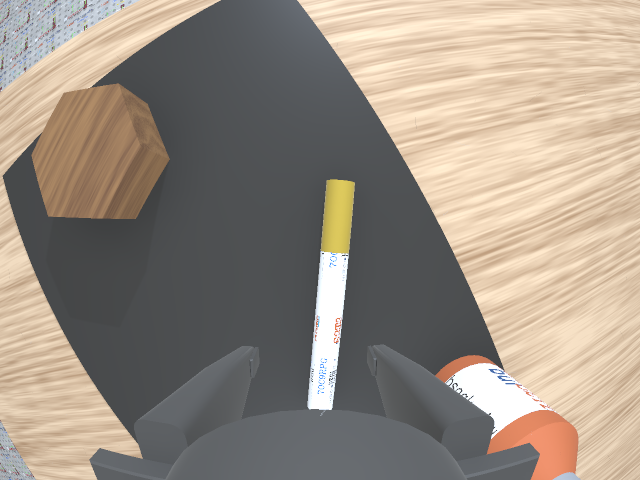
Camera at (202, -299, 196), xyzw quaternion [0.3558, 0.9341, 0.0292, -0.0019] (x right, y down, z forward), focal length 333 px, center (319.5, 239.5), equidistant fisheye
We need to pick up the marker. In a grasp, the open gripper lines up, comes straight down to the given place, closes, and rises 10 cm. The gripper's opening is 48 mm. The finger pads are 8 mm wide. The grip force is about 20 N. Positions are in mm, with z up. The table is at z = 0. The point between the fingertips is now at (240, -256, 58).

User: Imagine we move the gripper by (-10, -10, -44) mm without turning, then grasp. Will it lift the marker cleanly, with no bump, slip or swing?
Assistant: No
